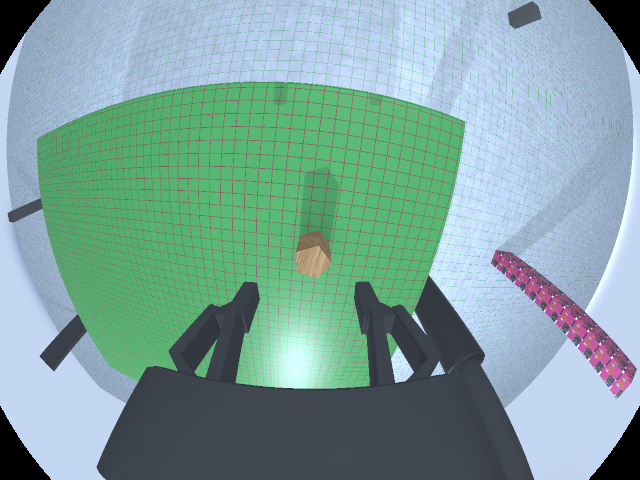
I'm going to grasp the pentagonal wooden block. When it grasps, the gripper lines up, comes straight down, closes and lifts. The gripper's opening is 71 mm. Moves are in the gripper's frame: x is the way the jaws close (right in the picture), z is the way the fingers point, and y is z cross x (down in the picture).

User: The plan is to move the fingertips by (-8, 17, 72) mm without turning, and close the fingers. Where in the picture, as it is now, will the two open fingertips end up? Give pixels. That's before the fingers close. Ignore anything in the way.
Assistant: (269, 264) and (336, 264)

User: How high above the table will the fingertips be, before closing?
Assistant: 15 mm

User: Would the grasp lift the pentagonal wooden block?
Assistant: No.
